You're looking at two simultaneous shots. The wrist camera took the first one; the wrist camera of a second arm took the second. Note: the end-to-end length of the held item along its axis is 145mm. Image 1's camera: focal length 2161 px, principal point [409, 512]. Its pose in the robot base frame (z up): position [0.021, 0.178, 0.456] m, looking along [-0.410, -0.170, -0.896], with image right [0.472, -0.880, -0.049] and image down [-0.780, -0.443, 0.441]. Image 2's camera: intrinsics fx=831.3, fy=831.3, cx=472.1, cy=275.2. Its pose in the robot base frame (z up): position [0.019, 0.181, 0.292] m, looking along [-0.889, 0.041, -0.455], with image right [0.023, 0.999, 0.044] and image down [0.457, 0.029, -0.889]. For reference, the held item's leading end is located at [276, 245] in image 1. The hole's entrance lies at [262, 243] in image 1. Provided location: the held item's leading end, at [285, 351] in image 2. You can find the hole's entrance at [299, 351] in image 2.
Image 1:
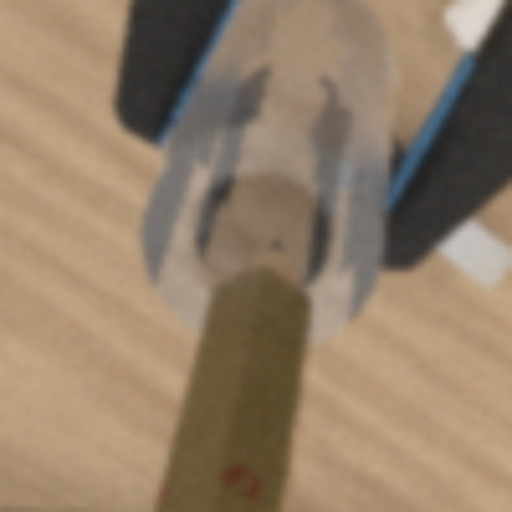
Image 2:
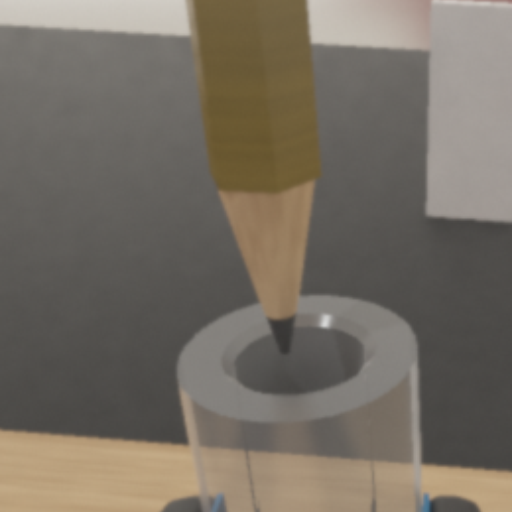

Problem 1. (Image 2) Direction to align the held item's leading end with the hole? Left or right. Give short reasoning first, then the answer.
Leading end at [285, 351], hole at [299, 351]
Gap along the axis ≈ 0.4 mm
Pushed straight in, it lands at [285, 354]
Its miss has a component of 14.4 px left
Scale that way ≈ 9.61 px/mm
Offset = 14.4 / 9.61 = 1.5 mm
Answer: right
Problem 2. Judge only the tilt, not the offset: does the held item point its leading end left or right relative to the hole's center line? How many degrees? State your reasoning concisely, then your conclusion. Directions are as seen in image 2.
Leading end at [285, 351]
30 mm back along its center line: [253, 67]
If it were straight, that would be at [252, 67]
The difference has a component of 0.9 px right
At about 11.45 px/mm, that's 0.9 / 11.45 = 0.1 mm
Its tail end leans asin(0.1 / 30) = 0° that way
Answer: 0°
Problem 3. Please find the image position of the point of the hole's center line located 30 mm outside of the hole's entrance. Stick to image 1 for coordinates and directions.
[237, 358]
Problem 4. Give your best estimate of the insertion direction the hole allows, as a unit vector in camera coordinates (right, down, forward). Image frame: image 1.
[0.02, -0.46, 0.89]
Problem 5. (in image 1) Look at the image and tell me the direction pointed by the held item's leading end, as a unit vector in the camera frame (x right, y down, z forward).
[0.02, -0.46, 0.89]
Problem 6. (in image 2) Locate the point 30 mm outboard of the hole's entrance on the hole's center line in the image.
[270, 70]
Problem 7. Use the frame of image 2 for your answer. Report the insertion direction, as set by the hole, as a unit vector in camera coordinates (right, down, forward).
[0.00, 0.89, 0.45]
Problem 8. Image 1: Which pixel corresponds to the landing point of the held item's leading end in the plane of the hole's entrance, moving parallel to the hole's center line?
[277, 243]
